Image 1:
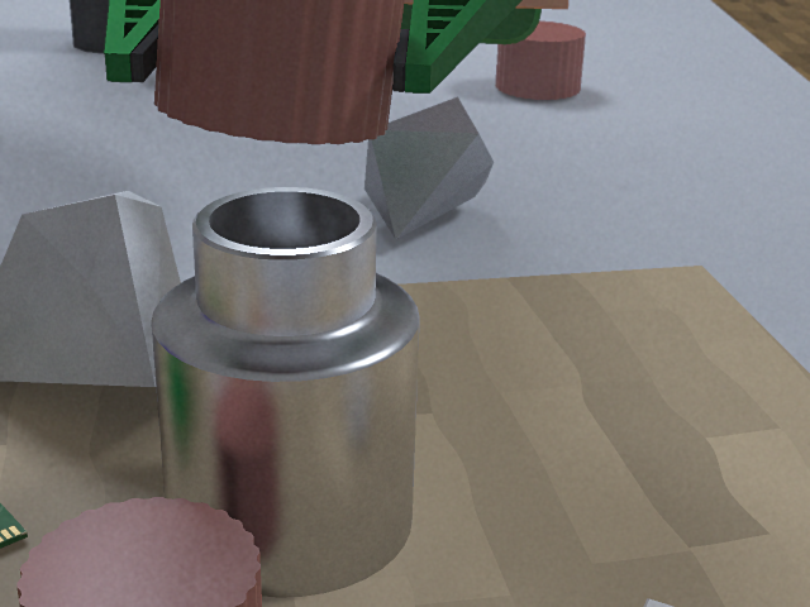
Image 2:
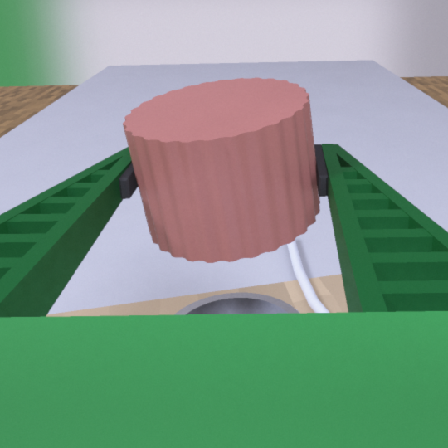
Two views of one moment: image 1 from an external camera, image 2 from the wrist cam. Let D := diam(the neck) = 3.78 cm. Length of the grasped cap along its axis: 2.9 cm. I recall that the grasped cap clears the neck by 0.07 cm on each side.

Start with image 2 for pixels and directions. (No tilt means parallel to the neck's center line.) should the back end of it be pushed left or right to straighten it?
right

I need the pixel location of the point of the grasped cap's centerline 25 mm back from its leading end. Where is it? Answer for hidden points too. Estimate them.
(219, 120)

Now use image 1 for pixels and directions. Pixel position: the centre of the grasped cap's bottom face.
(272, 114)

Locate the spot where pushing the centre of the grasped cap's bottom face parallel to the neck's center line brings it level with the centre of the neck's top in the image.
(275, 243)

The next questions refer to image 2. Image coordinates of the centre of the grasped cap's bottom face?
(235, 212)

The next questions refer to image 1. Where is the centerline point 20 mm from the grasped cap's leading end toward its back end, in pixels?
(282, 5)

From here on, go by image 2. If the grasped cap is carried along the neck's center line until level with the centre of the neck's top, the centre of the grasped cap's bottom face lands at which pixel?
(239, 302)

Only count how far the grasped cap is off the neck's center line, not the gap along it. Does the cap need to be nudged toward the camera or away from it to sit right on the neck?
Toward it

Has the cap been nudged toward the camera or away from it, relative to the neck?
Away from it

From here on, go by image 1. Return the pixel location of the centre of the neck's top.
(285, 218)

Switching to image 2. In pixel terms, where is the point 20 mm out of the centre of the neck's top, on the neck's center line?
(230, 259)

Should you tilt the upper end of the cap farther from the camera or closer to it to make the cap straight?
farther

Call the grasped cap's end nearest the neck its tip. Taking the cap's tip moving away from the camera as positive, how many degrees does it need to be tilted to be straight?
-5.4°

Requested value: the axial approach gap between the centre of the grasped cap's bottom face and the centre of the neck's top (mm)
26.4 mm

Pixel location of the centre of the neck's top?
(234, 332)

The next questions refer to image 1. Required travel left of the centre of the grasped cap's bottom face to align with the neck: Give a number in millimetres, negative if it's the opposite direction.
-2.0

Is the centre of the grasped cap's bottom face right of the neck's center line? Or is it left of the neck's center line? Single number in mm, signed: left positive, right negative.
2.0
